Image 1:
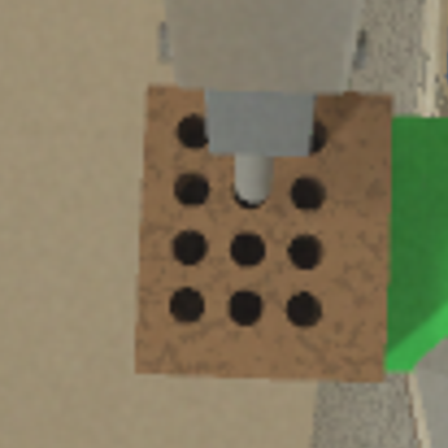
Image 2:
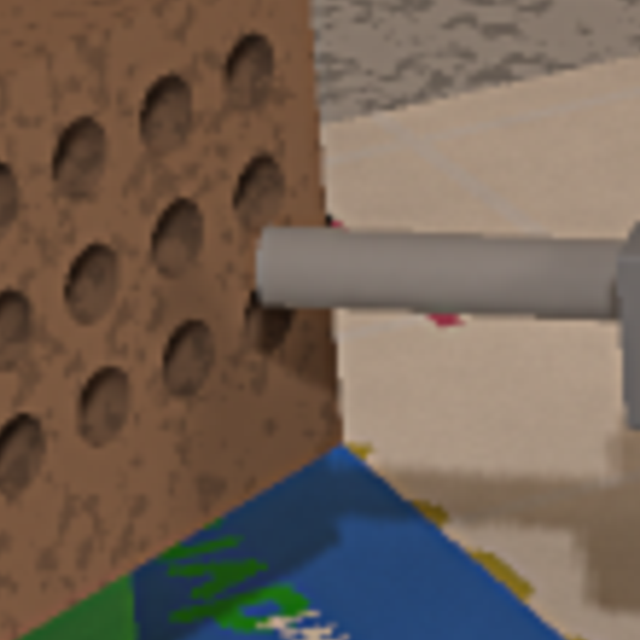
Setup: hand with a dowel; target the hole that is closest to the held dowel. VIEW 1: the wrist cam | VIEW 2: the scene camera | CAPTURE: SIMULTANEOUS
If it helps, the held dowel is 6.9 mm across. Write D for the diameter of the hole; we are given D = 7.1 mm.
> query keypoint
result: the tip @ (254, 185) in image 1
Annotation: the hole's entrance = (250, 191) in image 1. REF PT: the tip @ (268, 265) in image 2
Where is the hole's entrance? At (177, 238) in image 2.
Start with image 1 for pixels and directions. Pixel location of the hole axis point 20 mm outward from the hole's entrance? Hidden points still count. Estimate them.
(250, 182)

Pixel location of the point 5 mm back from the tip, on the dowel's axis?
(254, 173)

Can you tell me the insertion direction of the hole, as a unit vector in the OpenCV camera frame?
[0.02, 0.12, 0.99]

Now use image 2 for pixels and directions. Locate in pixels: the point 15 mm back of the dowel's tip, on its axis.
(438, 273)

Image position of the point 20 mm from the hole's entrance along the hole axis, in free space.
(362, 282)

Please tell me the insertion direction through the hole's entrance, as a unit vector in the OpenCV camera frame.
[-0.80, -0.21, 0.56]

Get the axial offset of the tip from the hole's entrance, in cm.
0.96

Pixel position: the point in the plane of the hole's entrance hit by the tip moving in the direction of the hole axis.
(180, 245)

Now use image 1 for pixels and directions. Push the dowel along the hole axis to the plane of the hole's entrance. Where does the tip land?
(253, 189)

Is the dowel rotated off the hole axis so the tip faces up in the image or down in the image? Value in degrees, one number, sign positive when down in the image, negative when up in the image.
+21

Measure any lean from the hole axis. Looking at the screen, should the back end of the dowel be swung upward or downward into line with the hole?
downward

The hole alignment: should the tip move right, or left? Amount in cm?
0.07 cm left

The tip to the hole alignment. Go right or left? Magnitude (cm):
0.07 cm left

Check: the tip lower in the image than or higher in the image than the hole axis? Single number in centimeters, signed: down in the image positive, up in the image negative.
-0.03
